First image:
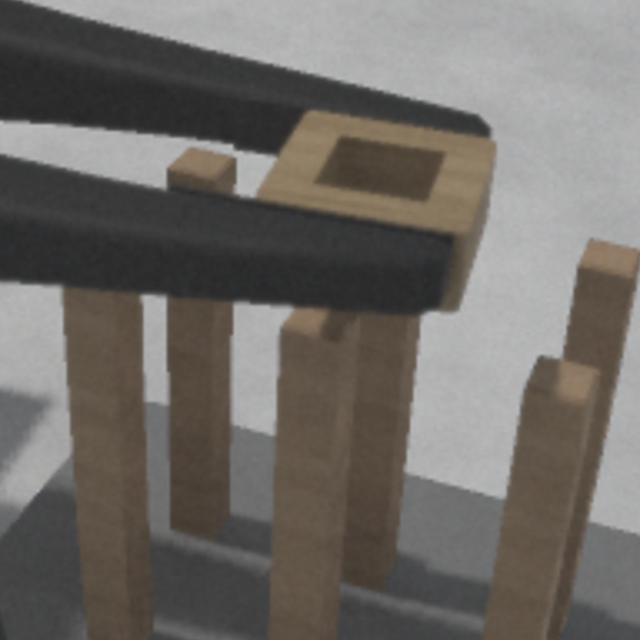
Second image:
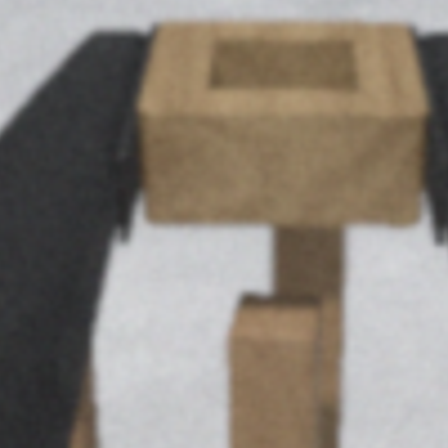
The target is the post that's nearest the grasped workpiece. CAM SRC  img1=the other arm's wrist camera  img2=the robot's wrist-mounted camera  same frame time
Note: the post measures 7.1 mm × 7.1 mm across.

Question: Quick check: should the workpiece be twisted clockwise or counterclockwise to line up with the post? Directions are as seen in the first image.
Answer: clockwise
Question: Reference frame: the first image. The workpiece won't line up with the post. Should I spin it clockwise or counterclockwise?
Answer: Spin it 7° clockwise.
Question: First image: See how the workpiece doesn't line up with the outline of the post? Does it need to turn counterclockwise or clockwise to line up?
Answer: clockwise
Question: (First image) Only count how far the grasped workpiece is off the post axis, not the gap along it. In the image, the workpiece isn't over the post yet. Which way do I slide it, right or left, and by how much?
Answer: Left, 5.4 mm
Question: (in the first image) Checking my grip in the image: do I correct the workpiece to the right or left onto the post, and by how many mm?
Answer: Left, 5.4 mm
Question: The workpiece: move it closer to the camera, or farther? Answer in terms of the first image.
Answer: Farther
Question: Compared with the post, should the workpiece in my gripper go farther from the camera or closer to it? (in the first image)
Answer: It should go farther from the camera.
